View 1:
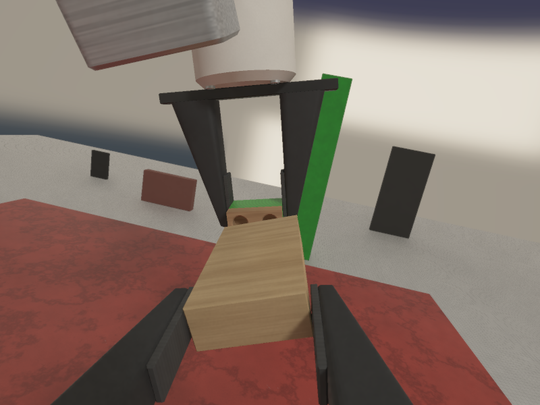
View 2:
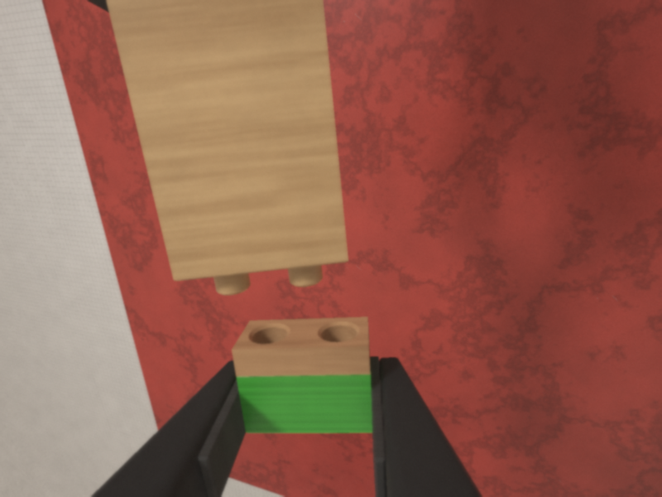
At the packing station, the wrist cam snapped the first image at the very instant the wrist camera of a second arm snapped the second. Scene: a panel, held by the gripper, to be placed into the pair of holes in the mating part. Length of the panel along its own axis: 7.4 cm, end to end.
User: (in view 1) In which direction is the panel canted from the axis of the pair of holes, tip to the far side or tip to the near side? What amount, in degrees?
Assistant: Far side, 1.0°
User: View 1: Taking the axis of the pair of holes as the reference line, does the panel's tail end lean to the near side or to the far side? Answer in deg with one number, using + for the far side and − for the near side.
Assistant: -1.0
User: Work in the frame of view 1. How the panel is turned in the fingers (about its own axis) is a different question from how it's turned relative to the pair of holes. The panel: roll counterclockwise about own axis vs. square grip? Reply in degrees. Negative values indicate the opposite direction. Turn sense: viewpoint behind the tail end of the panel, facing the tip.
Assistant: 6.8
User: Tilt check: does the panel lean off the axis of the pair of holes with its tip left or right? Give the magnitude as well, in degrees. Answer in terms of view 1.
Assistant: Left, 1.3°
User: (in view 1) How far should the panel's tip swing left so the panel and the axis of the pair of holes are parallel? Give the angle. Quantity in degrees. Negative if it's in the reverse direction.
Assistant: -1.3
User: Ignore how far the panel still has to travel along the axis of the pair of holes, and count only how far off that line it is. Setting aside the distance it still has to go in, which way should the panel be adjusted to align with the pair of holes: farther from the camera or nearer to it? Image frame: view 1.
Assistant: Farther
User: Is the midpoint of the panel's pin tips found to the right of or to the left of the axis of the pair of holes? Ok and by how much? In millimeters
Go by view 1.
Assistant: Right, 6.2 mm
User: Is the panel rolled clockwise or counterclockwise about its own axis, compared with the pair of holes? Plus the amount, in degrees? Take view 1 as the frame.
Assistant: Counterclockwise, 6.7°
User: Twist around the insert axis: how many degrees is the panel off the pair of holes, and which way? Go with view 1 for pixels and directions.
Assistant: 6.7°, counterclockwise
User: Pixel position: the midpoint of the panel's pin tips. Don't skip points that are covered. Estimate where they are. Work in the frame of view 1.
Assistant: [264, 230]
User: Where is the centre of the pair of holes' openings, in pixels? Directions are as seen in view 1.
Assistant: [254, 223]
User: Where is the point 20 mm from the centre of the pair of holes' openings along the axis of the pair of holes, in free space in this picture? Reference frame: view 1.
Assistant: [250, 237]
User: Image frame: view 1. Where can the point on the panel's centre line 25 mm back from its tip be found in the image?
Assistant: [260, 251]
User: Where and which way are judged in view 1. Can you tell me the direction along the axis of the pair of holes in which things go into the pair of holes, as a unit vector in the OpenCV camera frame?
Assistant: [0.07, -0.30, 0.95]
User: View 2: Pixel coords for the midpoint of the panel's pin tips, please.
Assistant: [270, 285]
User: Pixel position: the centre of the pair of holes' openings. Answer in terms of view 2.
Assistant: [303, 332]
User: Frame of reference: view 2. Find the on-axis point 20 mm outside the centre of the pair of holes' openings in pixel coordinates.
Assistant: [295, 255]
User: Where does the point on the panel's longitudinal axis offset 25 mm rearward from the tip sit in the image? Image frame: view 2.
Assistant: [253, 180]
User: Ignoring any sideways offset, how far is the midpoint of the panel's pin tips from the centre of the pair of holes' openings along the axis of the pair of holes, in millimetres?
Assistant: 12.9 mm
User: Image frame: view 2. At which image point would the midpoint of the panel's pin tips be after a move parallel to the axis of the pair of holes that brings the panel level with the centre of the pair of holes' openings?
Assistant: [276, 333]
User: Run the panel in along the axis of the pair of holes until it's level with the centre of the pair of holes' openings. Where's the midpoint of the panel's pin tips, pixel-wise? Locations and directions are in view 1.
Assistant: [266, 221]
